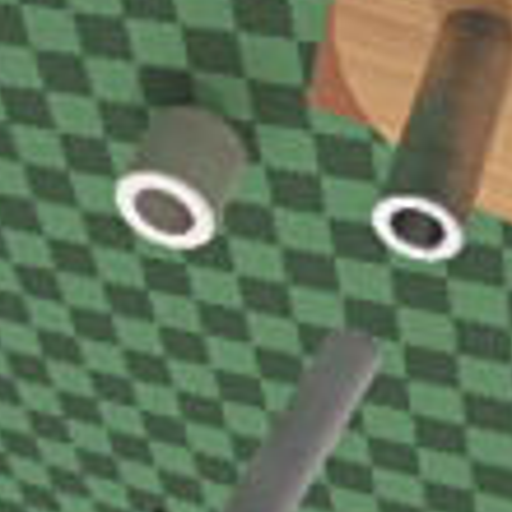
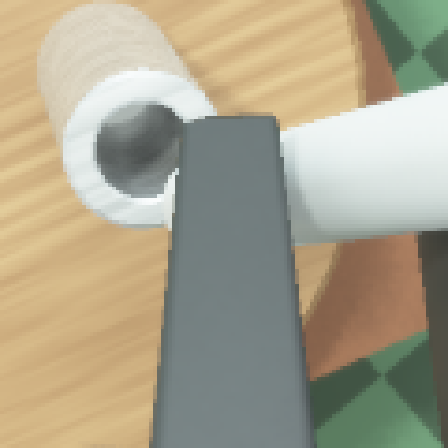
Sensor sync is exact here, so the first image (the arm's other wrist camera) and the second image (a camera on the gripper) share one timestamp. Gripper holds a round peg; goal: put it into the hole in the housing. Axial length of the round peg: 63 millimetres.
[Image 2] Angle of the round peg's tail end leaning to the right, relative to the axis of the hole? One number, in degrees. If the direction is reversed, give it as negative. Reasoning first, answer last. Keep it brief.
Leading end at (209, 204)
30 mm back along its center line: (335, 180)
If it were straight, that would be at (276, 323)
The difference has a component of 61.1 px to the right
At about 18.52 px/mm, that's 61.1 / 18.52 = 3.3 mm
Its tail end leans asin(3.3 / 30) = 6° that way, so its leading end points to the left
=> +6
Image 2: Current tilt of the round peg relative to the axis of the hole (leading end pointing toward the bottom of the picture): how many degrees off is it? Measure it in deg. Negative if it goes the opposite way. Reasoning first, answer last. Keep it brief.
Leading end at (209, 204)
30 mm back along its center line: (335, 180)
If it were straight, that would be at (276, 323)
The difference has a component of 137.3 px toward the top of the picture
At about 18.22 px/mm, that's 137.3 / 18.22 = 7.5 mm
Its tail end leans asin(7.5 / 30) = 14° that way, so its leading end points toward the bottom of the picture
=> +14
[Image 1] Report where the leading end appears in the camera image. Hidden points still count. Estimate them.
(359, 340)
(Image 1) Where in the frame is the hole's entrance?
(417, 229)
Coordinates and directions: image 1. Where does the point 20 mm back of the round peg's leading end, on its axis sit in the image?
(268, 492)
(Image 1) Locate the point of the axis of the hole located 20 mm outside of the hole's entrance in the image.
(374, 361)
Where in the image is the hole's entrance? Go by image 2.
(144, 151)
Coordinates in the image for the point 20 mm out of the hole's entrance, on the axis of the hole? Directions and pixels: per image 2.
(174, 211)
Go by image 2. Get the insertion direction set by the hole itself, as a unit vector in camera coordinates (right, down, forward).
[-0.12, -0.26, 0.96]
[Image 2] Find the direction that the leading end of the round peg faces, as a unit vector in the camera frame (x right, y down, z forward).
[-0.22, -0.01, 0.98]
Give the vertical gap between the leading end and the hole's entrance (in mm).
18.9 mm
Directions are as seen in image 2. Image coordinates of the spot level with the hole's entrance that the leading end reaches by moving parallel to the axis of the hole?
(178, 149)
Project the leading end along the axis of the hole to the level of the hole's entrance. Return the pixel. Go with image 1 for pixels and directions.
(400, 218)
